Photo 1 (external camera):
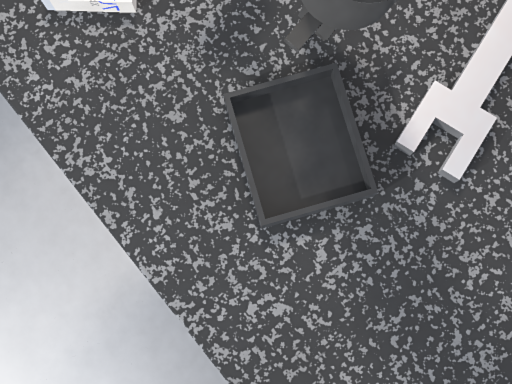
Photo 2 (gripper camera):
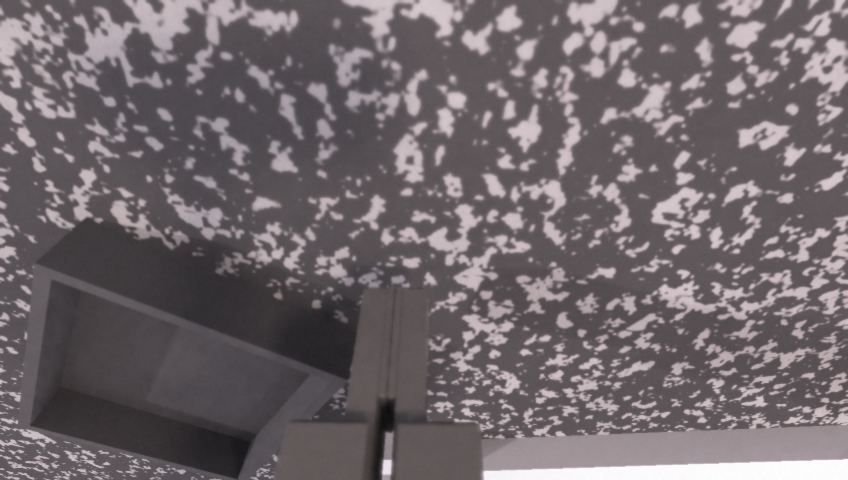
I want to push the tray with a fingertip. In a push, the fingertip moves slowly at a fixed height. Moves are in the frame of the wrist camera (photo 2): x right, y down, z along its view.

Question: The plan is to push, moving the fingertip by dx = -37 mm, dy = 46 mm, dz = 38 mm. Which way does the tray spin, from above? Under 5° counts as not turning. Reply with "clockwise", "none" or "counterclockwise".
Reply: clockwise

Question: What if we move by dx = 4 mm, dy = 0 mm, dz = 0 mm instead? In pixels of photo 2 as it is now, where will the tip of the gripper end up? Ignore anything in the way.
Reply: (412, 309)

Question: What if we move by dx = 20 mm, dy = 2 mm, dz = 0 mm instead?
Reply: (467, 316)
